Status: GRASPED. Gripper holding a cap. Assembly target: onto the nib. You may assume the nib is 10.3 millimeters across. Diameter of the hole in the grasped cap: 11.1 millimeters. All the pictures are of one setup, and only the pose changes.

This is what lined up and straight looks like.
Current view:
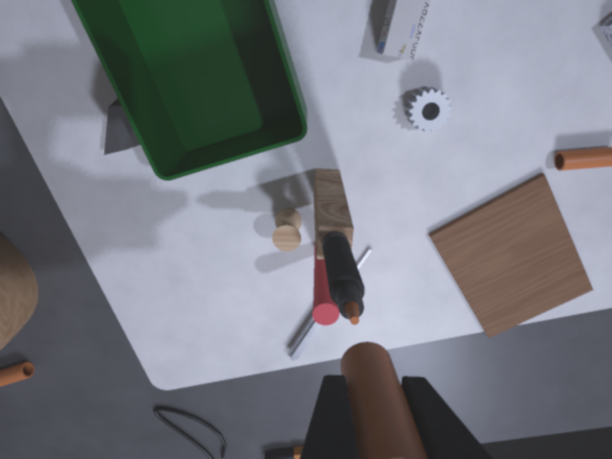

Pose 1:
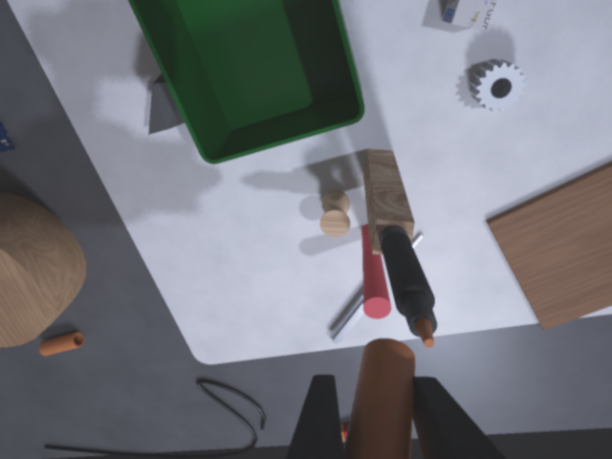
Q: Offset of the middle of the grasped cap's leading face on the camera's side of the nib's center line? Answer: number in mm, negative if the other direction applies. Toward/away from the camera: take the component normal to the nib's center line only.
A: +7
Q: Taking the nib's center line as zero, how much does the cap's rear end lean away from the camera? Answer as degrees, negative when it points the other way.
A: +8
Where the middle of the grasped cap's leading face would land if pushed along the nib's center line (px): (384, 332)
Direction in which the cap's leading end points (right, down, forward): [0.25, -0.50, 0.83]

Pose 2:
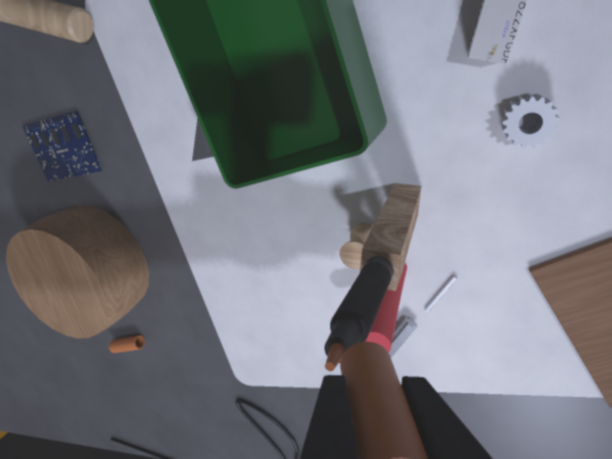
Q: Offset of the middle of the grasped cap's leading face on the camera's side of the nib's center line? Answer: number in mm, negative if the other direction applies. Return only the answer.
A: +8
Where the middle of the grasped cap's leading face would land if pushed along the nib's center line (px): (367, 359)
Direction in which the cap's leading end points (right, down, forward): [-0.02, -0.25, 0.97]

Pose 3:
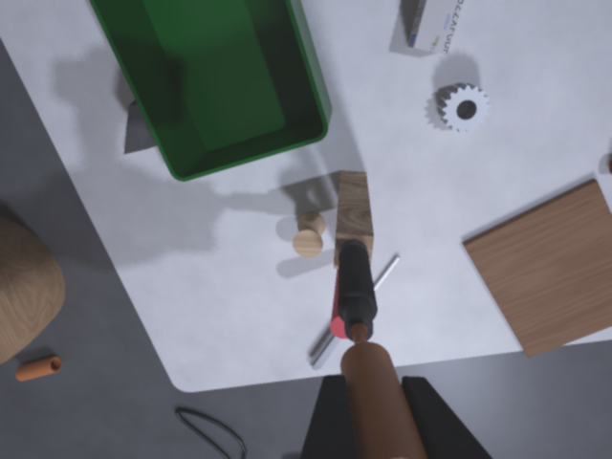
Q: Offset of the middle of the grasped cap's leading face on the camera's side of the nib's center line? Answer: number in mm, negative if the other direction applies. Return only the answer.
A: -1
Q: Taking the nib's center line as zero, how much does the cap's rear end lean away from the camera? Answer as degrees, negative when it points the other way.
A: +1
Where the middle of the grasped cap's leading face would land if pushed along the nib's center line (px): (364, 349)
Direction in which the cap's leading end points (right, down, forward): [-0.02, -0.25, 0.97]

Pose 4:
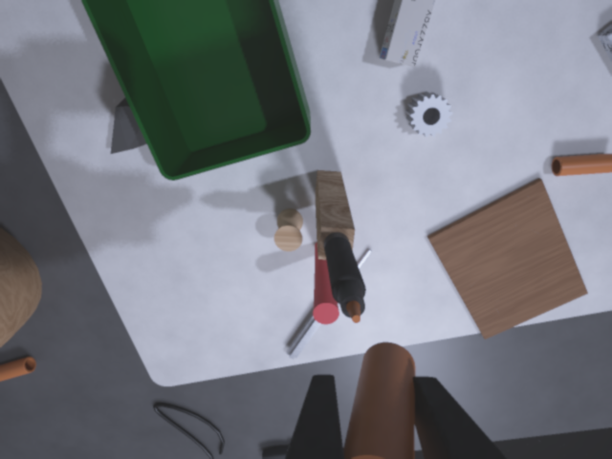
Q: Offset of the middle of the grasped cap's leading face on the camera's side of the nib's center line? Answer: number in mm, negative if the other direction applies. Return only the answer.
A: +1
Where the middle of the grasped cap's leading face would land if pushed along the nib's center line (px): (371, 313)
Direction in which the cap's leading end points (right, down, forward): [0.24, -0.26, 0.94]

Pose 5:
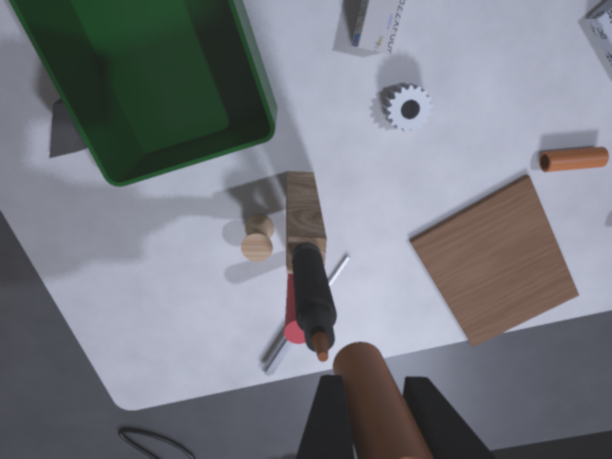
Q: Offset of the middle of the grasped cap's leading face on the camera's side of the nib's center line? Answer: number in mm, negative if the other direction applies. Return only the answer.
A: -3
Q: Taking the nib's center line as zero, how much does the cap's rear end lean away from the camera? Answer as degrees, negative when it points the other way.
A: +1
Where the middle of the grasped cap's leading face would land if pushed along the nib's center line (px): (356, 359)
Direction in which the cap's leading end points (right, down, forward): [-0.11, -0.25, 0.96]
